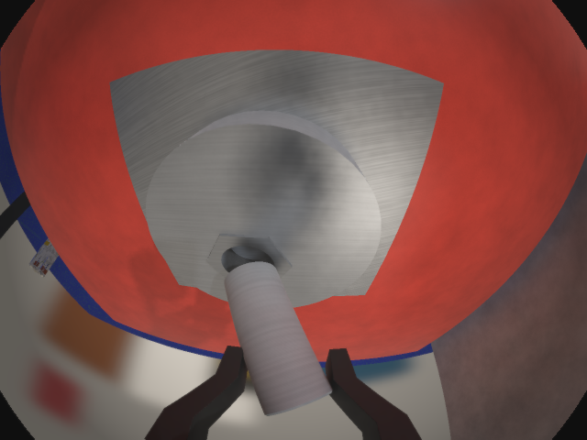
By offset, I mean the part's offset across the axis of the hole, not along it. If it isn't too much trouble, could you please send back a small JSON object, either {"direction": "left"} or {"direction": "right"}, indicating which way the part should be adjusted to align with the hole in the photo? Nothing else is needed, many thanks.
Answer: {"direction": "left"}

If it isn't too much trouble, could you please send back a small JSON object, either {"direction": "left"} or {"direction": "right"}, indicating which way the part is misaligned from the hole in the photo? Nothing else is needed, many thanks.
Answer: {"direction": "right"}

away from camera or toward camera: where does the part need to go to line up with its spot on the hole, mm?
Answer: toward camera, 2.8 mm

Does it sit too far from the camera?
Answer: Yes.

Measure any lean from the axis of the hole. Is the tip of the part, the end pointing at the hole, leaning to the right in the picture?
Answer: No

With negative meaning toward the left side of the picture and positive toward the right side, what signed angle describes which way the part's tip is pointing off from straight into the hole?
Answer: -22°

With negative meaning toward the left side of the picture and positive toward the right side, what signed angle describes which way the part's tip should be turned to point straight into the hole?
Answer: +22°
